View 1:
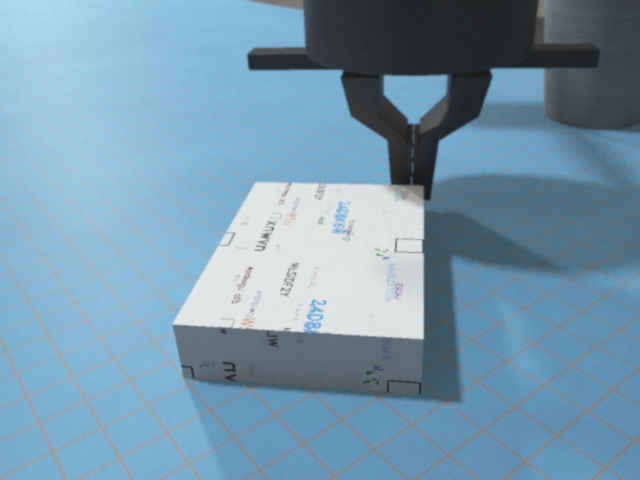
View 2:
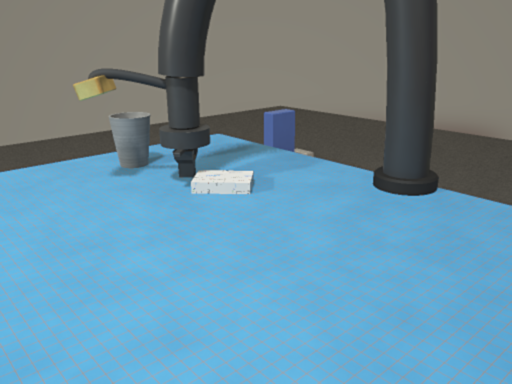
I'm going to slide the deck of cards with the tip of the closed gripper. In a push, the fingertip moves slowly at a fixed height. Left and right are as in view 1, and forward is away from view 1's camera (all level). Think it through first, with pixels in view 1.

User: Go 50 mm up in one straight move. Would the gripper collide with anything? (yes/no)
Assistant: Path of the gripper's tip: (411, 186) to (416, 47)
Height above the table: 8 mm to 59 mm
Nothing is in the way.
Answer: no
